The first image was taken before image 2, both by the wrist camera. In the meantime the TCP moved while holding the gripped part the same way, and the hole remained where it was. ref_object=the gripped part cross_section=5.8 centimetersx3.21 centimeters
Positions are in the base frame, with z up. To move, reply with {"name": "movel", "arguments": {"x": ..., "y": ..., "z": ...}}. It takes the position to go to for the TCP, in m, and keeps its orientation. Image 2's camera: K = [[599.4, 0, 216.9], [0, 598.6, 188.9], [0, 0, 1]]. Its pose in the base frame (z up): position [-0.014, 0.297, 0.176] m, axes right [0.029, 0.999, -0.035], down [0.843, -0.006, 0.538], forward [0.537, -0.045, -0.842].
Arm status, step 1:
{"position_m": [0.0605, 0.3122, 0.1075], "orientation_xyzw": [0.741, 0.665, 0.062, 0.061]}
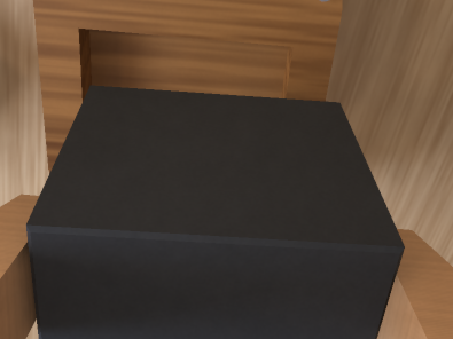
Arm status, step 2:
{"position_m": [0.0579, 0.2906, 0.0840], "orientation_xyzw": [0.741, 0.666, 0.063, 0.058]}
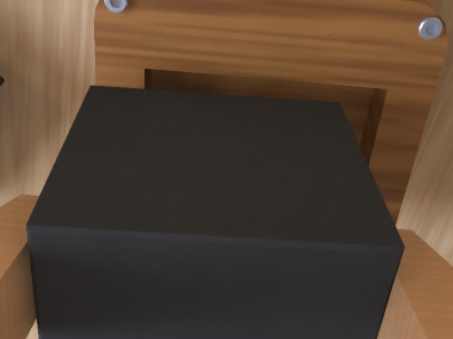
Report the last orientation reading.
[0.741, 0.666, 0.063, 0.058]
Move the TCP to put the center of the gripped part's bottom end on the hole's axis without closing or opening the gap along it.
{"name": "movel", "arguments": {"x": 0.0582, "y": 0.3024, "z": 0.0840}}
